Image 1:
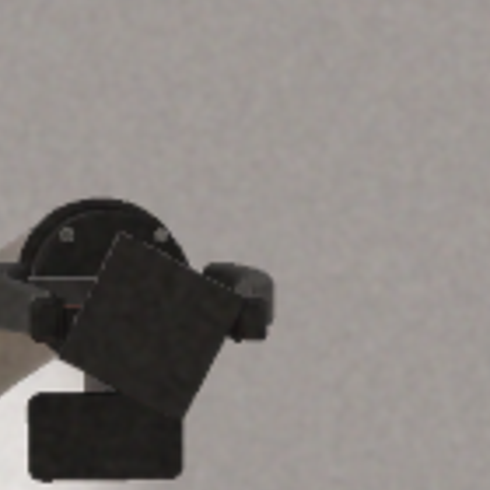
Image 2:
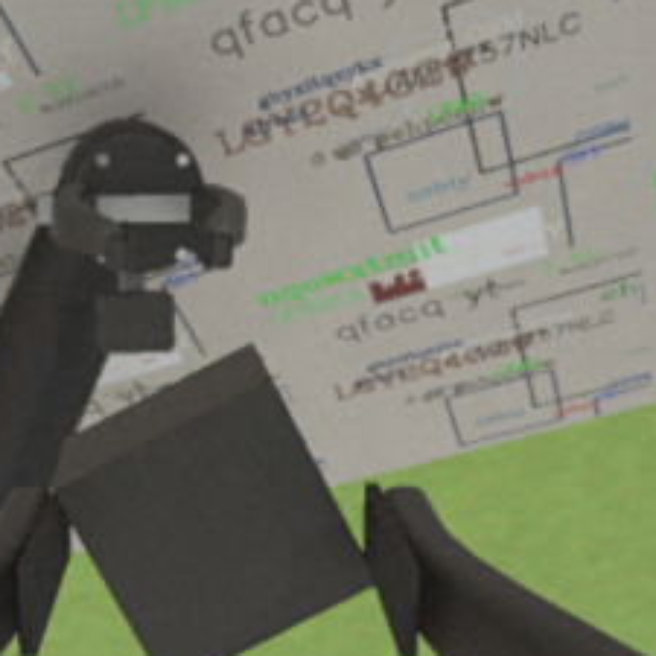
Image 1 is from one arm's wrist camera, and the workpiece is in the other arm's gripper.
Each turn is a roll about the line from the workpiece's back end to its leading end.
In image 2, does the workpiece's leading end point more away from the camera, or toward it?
Away
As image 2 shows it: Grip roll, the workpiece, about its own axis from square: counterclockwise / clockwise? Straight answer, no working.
Counterclockwise
